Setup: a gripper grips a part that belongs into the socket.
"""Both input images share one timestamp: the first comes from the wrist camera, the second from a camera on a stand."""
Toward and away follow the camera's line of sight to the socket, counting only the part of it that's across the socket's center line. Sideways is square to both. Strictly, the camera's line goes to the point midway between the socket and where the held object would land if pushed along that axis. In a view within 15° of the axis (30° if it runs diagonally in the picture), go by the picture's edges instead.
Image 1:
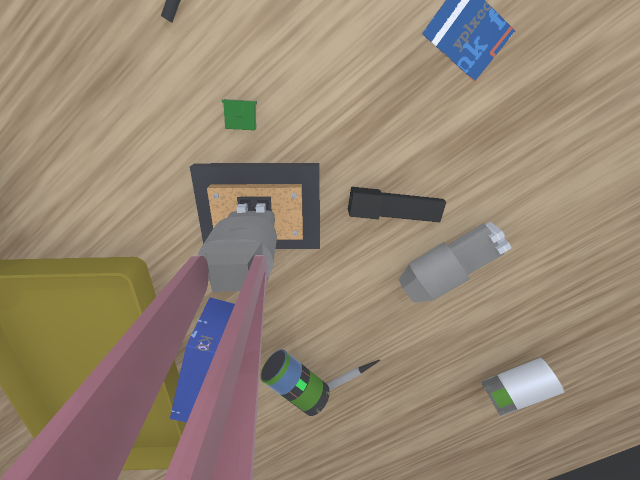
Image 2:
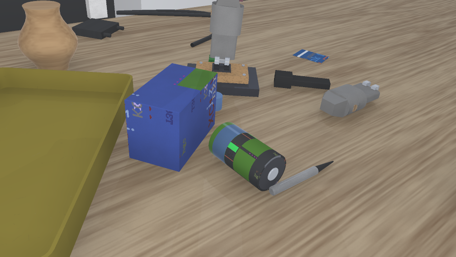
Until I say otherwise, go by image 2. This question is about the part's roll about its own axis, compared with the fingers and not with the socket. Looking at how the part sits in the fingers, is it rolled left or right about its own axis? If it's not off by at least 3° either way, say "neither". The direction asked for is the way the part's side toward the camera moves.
neither
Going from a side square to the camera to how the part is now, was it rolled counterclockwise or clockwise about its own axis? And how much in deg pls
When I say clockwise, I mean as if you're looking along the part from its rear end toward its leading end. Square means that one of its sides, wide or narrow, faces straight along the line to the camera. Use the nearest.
Can't tell exactly from this view: probably between 21° clockwise and 11° counterclockwise. A closer look or another angle would help.
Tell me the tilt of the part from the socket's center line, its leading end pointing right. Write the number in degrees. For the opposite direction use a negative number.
-3
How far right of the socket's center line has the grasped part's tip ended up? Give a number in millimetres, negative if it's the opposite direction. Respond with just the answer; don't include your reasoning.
-0.3
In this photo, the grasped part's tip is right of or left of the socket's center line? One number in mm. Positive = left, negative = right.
0.3
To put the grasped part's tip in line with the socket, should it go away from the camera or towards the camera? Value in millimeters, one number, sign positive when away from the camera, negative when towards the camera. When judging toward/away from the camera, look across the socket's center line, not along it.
-0.6
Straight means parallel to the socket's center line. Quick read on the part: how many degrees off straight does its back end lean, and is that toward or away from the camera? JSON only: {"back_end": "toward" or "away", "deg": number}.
{"back_end": "away", "deg": 2}
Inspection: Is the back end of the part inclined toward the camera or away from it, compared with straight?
The back end is inclined 2° away from the camera.
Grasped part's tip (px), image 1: [253, 215]
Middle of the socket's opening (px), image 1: [255, 213]
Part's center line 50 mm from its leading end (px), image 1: [241, 246]
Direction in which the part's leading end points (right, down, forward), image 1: [-0.06, -0.40, 0.91]
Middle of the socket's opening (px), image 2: [221, 67]
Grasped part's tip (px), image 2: [221, 62]
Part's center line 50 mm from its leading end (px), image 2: [226, 21]
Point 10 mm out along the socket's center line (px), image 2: [222, 59]
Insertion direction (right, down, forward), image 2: [-0.07, 0.84, 0.54]
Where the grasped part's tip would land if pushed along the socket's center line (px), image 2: [221, 66]
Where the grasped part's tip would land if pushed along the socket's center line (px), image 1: [254, 212]
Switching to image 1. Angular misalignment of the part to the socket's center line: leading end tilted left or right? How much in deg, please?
Left, 1°
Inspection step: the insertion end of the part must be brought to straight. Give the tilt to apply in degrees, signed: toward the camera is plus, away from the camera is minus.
3°
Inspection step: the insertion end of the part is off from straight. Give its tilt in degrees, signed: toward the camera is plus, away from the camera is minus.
-3°
